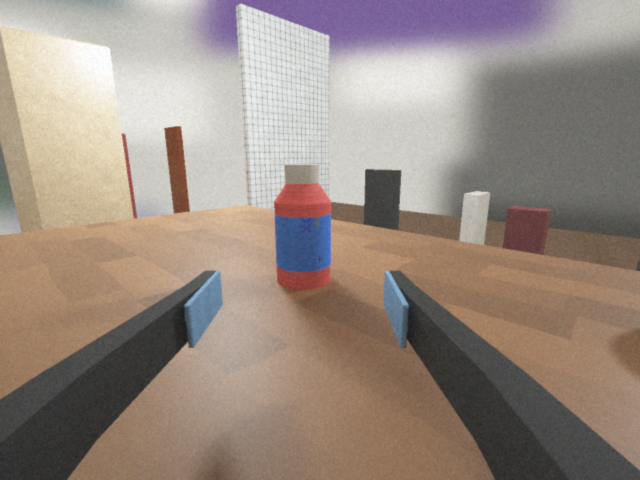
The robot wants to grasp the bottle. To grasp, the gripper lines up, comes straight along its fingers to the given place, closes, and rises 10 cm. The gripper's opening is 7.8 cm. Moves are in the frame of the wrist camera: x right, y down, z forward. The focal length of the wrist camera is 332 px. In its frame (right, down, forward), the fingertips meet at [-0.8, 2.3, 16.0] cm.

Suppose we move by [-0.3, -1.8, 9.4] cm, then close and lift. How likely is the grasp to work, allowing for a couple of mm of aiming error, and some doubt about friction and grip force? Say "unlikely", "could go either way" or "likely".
unlikely

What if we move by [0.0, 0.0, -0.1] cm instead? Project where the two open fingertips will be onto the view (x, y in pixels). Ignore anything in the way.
[221, 288] and [384, 287]

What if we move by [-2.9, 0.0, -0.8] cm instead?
[154, 290] and [324, 290]
